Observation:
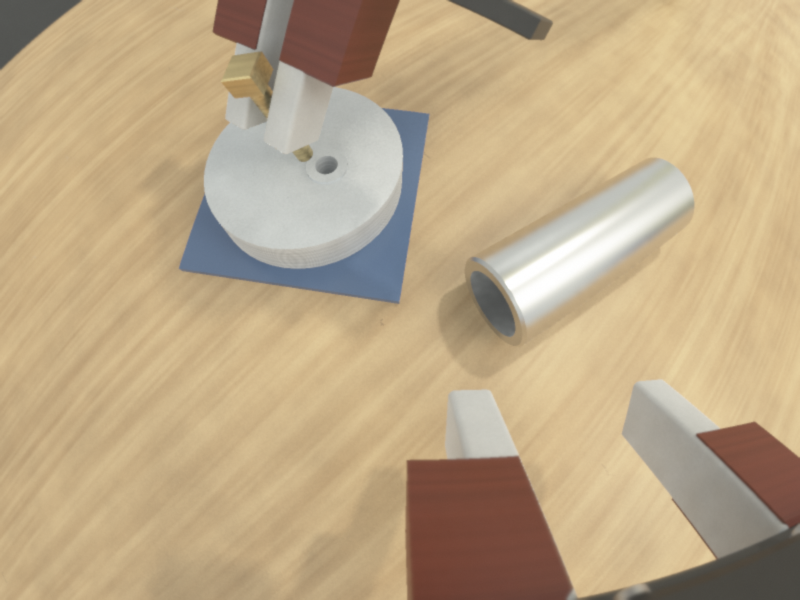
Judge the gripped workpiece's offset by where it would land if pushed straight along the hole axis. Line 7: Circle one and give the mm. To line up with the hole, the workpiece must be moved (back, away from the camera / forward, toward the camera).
Forward, toward the camera, 6 mm
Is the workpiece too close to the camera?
No.
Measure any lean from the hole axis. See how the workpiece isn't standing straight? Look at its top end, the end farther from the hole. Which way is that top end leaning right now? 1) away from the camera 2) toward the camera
2
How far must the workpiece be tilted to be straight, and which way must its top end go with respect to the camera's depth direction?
4 degrees, top end away from the camera
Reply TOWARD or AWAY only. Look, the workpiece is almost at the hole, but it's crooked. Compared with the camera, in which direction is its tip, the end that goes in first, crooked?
AWAY
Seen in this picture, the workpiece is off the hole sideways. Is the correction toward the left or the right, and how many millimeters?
Toward the right, 7 mm
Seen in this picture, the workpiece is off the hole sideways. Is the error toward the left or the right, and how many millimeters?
Toward the left, 7 mm
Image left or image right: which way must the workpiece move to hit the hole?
Image right
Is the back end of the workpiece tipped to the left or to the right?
left
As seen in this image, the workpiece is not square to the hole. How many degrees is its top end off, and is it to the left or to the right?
11 degrees, to the left
